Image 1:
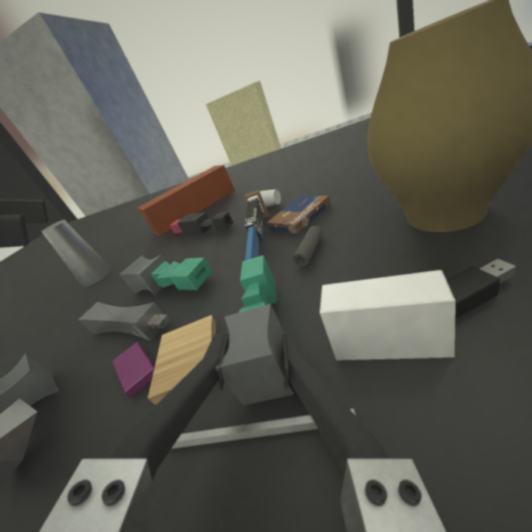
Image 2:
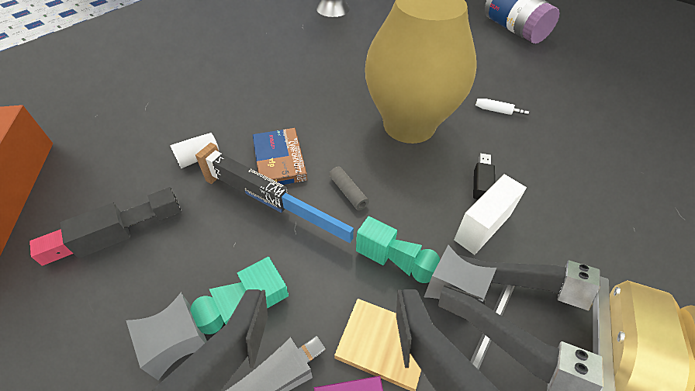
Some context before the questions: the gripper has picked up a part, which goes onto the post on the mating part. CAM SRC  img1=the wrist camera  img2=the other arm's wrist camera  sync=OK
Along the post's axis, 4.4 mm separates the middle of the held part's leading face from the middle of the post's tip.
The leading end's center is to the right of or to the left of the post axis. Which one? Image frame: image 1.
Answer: Right
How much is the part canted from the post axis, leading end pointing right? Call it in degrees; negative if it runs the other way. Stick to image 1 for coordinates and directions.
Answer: 0
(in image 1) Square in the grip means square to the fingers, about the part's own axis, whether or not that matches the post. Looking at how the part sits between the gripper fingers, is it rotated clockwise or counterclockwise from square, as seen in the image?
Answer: Counterclockwise
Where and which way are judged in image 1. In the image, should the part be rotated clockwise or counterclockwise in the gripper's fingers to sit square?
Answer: clockwise
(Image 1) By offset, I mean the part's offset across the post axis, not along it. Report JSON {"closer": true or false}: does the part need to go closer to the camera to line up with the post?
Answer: {"closer": false}
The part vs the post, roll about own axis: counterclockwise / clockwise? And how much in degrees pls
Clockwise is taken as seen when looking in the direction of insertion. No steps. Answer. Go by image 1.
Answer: 0°
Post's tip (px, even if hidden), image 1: (251, 269)
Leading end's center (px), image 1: (259, 272)
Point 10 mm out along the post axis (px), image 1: (250, 278)
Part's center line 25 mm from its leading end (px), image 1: (258, 296)
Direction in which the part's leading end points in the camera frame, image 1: [-0.01, -0.55, 0.84]
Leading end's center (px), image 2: (361, 233)
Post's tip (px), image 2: (351, 235)
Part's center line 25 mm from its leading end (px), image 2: (397, 251)
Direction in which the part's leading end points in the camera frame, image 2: [-0.85, -0.41, 0.32]
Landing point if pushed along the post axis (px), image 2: (356, 230)
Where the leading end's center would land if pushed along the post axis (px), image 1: (259, 268)
